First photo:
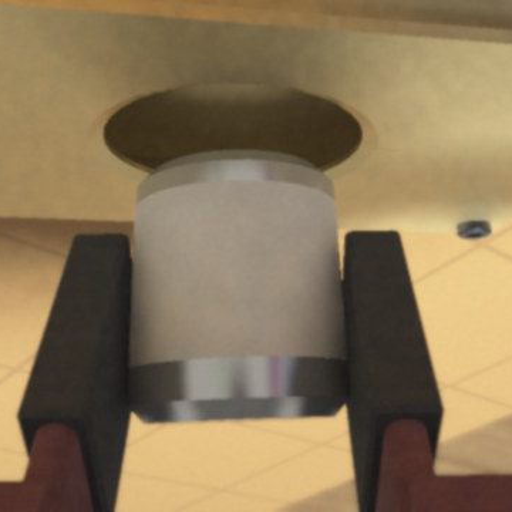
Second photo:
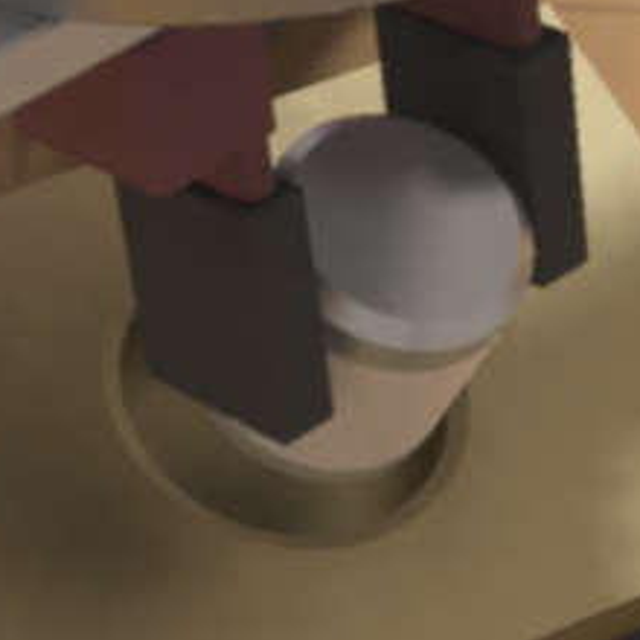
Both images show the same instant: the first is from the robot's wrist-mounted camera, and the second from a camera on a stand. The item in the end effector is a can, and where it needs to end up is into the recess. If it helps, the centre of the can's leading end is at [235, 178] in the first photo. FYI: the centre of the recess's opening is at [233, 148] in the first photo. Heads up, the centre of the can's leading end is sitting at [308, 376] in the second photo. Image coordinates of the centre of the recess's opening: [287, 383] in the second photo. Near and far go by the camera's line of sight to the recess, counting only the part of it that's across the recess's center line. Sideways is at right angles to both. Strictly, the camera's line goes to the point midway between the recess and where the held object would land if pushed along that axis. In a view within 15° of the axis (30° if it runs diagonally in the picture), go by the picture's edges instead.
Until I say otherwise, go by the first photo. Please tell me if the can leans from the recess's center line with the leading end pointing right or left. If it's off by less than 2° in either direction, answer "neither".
neither

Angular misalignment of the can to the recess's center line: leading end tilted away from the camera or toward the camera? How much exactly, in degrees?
toward, 2°

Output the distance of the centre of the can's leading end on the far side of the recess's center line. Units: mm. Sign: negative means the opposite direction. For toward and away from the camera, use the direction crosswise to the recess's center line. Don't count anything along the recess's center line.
1.8

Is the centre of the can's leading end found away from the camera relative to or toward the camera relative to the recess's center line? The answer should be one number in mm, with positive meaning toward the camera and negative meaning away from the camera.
-1.8
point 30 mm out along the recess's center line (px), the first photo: [231, 381]
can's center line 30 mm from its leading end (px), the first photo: [239, 417]
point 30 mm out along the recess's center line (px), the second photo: [367, 225]
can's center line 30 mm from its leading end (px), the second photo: [404, 221]
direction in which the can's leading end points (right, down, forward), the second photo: [-0.16, 0.44, 0.89]
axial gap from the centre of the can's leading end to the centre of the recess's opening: 3.7 mm
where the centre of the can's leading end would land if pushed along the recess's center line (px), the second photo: [299, 395]
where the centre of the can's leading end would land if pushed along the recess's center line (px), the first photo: [235, 153]

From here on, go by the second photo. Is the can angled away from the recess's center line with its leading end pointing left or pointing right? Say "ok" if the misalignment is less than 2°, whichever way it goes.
left

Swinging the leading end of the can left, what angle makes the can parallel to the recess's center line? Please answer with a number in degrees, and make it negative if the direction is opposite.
-2
